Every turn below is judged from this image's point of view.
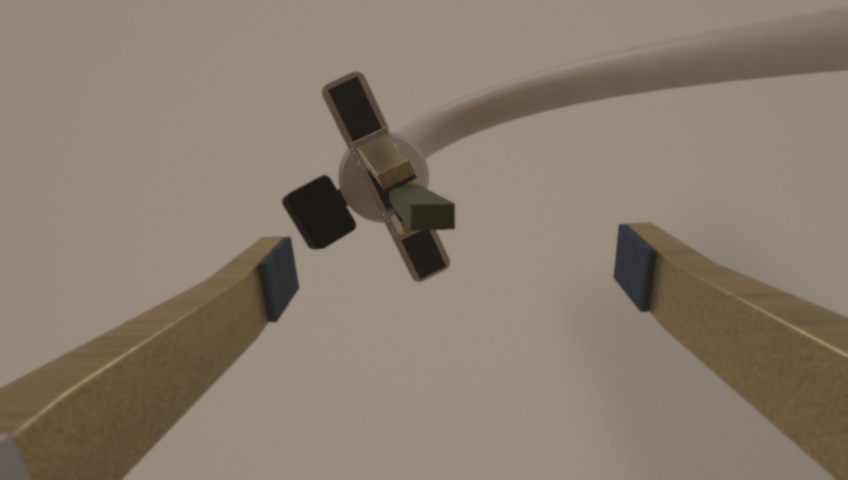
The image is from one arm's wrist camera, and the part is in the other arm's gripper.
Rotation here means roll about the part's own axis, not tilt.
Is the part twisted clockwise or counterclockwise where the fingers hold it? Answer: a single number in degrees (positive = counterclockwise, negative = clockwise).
-25

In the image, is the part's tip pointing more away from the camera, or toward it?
toward
